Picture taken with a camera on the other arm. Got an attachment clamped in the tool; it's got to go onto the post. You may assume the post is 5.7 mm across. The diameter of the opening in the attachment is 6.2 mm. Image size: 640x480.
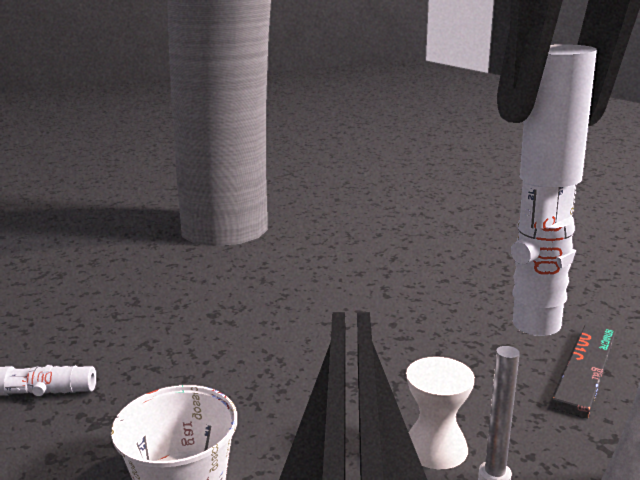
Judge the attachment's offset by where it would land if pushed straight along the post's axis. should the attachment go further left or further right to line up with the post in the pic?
further left

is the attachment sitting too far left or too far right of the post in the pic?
too far right

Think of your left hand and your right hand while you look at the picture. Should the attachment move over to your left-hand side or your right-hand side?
It should move over to the left-hand side.

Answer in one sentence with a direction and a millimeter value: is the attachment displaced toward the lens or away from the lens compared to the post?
It is displaced 15.6 mm away from the lens.

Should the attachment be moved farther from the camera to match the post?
No

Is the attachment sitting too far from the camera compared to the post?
Yes

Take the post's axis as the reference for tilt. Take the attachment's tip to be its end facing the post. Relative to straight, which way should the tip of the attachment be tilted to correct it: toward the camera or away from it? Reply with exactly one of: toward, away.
toward

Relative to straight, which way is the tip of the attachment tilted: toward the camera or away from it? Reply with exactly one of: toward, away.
away

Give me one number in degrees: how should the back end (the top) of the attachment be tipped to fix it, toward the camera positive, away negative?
-2°
